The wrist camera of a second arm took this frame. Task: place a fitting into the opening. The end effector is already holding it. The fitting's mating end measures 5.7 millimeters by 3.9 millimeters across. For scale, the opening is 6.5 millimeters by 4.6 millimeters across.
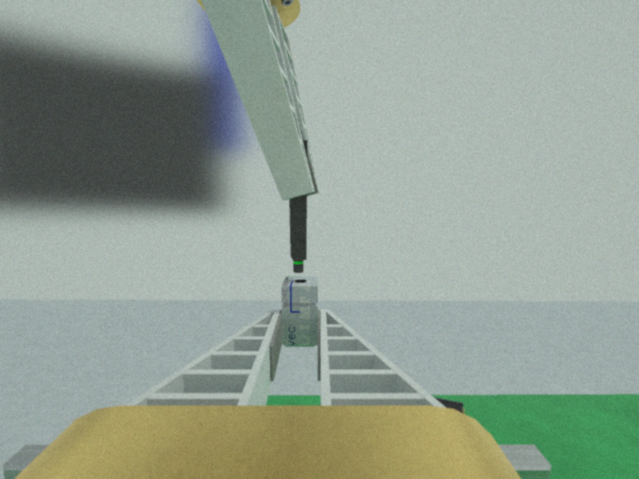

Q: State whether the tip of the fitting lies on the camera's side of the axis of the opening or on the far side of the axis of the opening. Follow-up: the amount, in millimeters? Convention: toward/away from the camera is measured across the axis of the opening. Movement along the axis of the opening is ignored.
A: far side, 0.1 mm
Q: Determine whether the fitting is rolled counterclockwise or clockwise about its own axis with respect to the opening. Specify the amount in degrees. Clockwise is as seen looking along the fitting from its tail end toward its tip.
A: Can't tell exactly from this view: somewhere between 4° counterclockwise and 36° counterclockwise. I'd look again from closer, or from another side.
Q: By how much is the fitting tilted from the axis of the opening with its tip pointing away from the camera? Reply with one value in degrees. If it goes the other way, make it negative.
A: -1
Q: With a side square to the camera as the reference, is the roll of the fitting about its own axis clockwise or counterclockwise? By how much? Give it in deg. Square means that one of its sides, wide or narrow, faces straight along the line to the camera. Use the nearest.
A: Unclear from this view: somewhere between 5° clockwise and 27° counterclockwise. I'd look again from closer, or from another side.
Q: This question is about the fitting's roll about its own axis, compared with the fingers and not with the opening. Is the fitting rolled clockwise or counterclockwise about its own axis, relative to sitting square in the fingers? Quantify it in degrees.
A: Unclear from this view: probably between 2° clockwise and 30° counterclockwise. A closer look or another angle would help.
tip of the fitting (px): (298, 271)
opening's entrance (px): (300, 281)
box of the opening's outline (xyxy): [294, 279, 306, 283]
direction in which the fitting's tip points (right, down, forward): [0.00, 0.99, 0.10]
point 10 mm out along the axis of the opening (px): (300, 255)
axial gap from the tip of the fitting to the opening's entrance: 3.7 mm
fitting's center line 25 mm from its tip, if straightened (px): (297, 206)
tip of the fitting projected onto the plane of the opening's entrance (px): (298, 281)
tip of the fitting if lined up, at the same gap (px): (300, 271)
